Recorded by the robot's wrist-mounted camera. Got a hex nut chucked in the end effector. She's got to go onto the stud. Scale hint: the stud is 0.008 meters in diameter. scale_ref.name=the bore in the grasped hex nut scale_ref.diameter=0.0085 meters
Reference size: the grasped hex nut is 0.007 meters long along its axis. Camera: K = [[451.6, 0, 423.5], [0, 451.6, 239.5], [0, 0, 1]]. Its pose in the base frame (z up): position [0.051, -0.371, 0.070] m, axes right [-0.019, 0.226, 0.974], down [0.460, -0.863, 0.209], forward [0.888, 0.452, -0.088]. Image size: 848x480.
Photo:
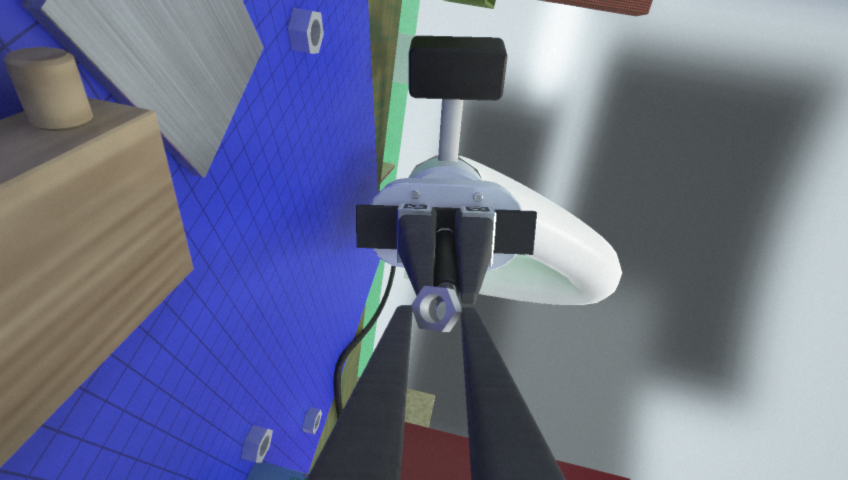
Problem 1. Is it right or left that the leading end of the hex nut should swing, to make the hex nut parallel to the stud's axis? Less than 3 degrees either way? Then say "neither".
Left
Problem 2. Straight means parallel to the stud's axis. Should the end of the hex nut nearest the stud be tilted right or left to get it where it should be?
left
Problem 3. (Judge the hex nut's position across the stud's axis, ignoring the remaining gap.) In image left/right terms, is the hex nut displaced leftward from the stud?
Yes
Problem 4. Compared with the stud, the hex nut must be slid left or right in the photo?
Right
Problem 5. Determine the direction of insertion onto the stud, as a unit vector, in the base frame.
[0.74, 0.66, -0.10]
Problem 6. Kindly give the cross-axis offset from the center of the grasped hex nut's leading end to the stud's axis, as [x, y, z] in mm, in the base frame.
[2.4, -2.3, 2.5]
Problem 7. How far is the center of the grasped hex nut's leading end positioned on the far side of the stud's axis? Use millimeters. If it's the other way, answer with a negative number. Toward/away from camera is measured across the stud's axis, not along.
-3.7
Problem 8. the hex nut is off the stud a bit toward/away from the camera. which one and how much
toward, 3.7 mm
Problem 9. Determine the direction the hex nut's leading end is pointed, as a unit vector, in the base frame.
[0.87, 0.34, 0.35]
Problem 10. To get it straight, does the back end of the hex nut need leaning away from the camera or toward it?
Away from the camera
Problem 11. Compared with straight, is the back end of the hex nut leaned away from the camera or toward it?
Toward the camera
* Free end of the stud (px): [446, 312]
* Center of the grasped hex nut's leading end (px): [441, 309]
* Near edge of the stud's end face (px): [446, 301]
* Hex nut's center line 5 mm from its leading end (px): [435, 308]
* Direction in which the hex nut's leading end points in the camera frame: [0.40, 0.18, 0.90]
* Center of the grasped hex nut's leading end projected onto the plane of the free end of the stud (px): [441, 301]
